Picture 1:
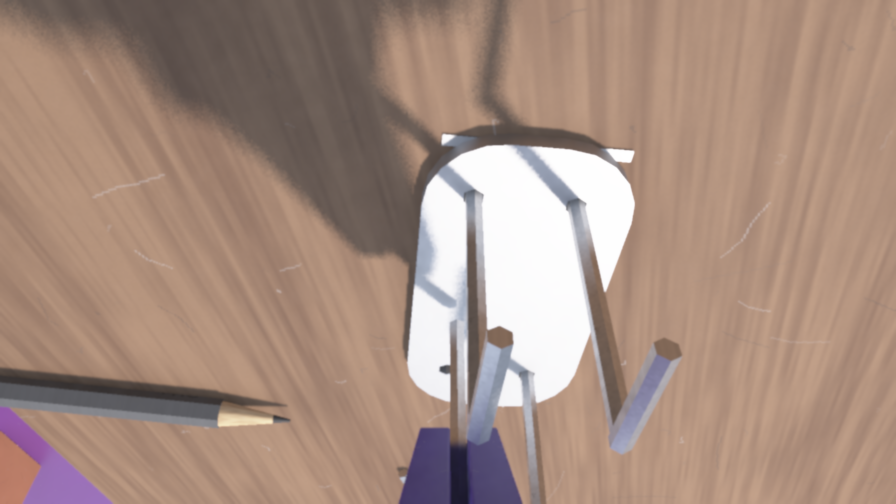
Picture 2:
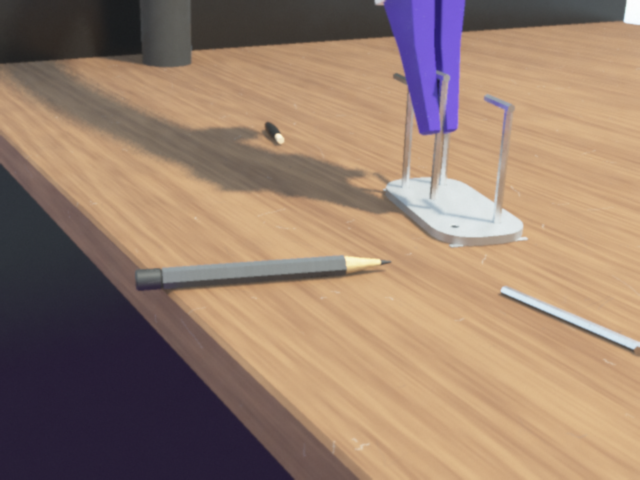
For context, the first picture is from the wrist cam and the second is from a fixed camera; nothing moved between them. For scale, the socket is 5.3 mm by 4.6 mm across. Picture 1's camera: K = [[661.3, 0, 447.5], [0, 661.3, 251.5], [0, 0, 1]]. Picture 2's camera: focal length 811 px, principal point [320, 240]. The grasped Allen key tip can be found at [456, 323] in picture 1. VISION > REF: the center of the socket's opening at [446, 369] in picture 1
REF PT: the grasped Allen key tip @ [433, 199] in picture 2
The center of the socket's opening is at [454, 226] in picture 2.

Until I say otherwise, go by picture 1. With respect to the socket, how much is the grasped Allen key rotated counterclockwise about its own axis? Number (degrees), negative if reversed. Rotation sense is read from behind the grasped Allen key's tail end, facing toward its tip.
+6
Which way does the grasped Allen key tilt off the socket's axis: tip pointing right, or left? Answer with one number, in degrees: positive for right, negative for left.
-1
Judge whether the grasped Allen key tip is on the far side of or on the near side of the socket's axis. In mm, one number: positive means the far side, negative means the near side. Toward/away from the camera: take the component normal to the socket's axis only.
-29
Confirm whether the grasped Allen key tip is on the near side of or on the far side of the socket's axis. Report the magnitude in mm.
Near side, 29 mm
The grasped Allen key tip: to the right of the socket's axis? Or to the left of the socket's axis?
Right
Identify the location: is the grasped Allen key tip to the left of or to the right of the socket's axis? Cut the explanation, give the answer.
Right
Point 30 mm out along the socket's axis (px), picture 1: [445, 456]
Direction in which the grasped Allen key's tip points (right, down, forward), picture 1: [0.00, -0.68, 0.73]
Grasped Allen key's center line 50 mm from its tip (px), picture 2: [441, 112]
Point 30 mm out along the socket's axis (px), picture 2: [459, 173]
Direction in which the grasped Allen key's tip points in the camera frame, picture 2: [-0.04, 0.93, 0.37]
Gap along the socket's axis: 6 mm
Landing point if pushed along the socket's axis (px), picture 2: [432, 208]
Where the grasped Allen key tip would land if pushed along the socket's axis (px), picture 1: [456, 308]
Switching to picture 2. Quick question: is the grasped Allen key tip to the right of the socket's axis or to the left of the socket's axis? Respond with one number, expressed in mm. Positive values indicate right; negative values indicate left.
-13
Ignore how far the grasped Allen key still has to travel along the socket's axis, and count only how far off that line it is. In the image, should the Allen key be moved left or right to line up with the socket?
Right
